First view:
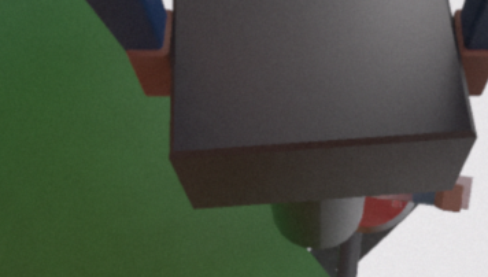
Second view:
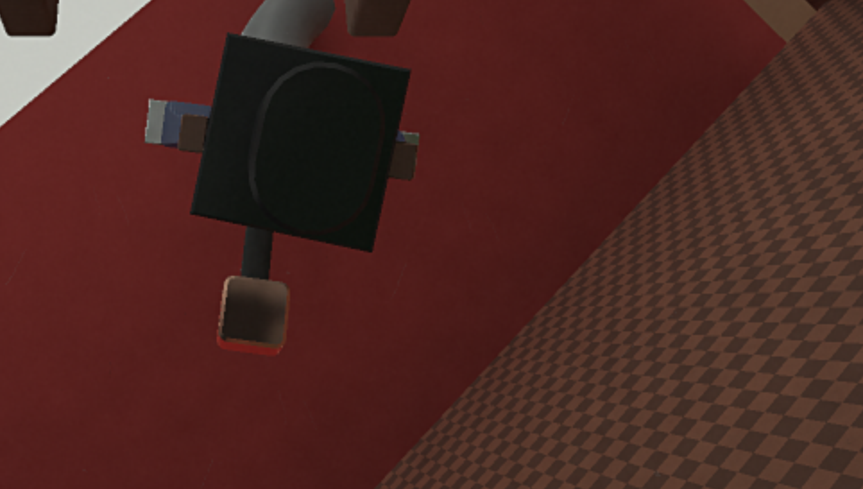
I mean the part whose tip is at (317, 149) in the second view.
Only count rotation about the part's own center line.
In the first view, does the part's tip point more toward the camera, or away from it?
Away

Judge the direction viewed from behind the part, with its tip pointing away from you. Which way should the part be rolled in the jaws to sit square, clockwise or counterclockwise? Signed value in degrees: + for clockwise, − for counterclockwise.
+4

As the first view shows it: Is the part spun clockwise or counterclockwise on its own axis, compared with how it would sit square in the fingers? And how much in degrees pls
4° counterclockwise
